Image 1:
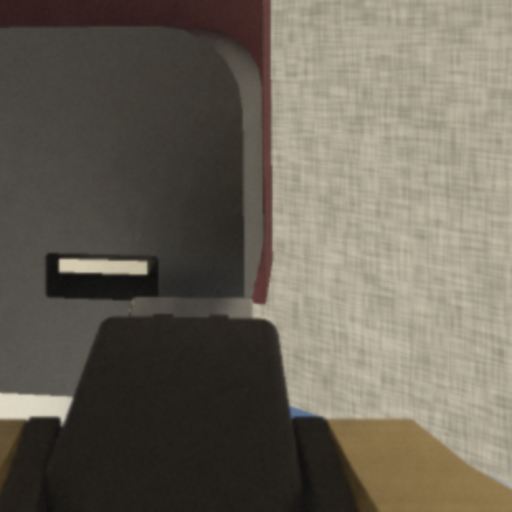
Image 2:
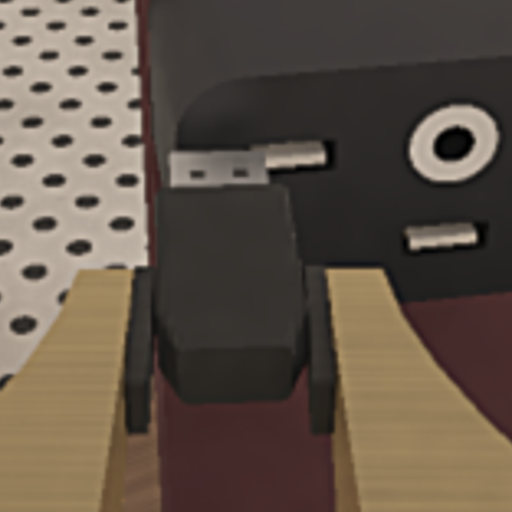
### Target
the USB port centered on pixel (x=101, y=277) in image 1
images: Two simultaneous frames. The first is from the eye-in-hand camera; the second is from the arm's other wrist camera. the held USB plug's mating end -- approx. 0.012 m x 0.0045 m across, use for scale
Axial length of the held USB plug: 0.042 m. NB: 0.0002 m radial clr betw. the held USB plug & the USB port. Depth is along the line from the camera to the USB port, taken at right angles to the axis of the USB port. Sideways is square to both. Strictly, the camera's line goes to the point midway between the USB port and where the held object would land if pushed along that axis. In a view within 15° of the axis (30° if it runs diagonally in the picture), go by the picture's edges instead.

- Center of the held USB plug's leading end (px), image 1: (193, 319)
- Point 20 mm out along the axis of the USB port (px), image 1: (47, 340)
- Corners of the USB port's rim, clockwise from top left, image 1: (45, 252), (158, 255), (158, 301), (45, 297)
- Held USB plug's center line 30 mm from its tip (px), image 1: (177, 481)
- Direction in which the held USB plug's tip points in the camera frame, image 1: [0.05, -0.05, 1.00]
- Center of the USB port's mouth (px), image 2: (290, 158)
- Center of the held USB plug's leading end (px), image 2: (217, 165)
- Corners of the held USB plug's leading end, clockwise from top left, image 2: (169, 152), (264, 149), (263, 179), (170, 182)
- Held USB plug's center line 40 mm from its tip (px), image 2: (234, 366)
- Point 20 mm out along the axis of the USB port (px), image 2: (321, 249)
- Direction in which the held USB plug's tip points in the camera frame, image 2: [-0.05, -0.49, 0.87]
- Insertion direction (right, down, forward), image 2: [-0.15, -0.52, 0.84]
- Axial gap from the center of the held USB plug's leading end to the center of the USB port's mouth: 4 mm
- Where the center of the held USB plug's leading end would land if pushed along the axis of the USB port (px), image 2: (212, 148)
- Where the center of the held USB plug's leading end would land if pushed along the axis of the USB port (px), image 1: (198, 306)
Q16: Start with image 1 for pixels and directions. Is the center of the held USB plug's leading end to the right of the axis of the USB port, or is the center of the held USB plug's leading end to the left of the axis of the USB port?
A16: Right
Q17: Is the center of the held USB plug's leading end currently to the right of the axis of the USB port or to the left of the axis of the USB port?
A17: Right
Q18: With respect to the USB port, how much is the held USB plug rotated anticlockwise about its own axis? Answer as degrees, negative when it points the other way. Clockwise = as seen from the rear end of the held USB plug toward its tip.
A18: -1
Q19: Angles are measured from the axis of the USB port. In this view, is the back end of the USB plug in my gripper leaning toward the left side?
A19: No
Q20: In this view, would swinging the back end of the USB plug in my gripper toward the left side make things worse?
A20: No
